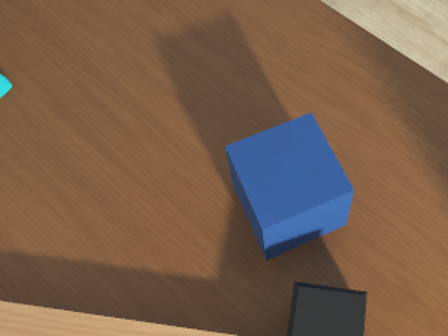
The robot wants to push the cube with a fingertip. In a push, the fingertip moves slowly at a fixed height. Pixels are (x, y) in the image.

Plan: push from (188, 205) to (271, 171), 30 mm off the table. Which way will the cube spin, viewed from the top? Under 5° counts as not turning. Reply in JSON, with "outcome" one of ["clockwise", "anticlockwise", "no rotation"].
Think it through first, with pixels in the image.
In the image, it goes mostly right.
The center of mass is at (288, 187).
The push's line passes above the center of mass.
Pushing right, above the center of mass, turns it clockwise.
Answer: {"outcome": "clockwise"}
